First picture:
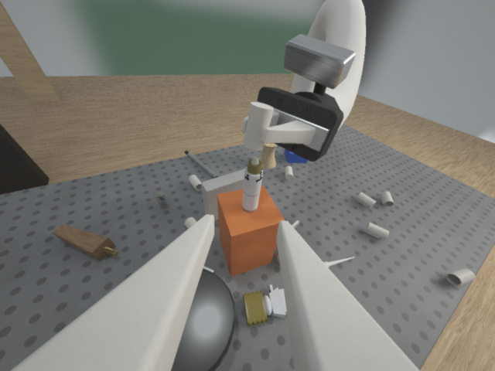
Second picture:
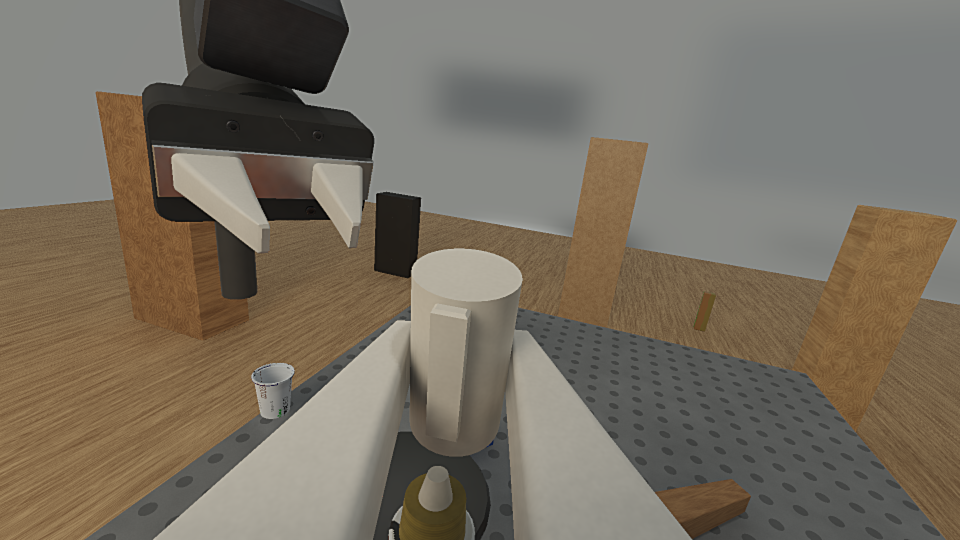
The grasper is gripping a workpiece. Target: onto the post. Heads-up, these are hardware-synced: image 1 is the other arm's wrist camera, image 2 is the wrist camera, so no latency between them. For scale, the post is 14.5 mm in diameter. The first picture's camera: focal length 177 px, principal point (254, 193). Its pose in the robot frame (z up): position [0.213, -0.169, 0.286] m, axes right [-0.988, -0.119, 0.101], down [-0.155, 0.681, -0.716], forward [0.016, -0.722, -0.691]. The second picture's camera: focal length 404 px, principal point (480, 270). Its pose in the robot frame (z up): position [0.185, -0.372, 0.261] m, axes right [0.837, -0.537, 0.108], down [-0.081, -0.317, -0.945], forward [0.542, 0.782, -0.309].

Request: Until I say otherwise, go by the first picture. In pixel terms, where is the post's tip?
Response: (255, 157)
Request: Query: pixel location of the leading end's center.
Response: (253, 146)
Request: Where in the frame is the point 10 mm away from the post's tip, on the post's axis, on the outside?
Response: (256, 148)
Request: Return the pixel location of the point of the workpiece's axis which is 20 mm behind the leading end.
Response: (258, 123)
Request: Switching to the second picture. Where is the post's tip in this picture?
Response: (437, 473)
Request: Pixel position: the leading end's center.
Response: (454, 418)
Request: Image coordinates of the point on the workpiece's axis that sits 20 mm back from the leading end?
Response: (461, 340)
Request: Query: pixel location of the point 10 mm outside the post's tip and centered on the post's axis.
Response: (441, 434)
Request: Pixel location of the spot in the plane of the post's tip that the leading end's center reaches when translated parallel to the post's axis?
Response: (450, 464)
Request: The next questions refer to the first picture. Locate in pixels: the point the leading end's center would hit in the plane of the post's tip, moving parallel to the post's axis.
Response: (251, 157)
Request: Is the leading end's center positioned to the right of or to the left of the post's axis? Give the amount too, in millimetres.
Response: left, 3.6 mm
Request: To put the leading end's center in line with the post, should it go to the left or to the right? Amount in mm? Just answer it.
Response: right, 3.6 mm
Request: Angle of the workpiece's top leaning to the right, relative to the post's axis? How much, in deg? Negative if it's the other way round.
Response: +6
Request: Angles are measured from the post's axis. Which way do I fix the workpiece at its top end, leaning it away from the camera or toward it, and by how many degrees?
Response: Toward the camera, 7°
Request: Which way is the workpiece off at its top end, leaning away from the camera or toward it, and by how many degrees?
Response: Away from the camera, 7°
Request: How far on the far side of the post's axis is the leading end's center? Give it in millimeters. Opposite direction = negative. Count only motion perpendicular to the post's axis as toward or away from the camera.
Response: -0.9
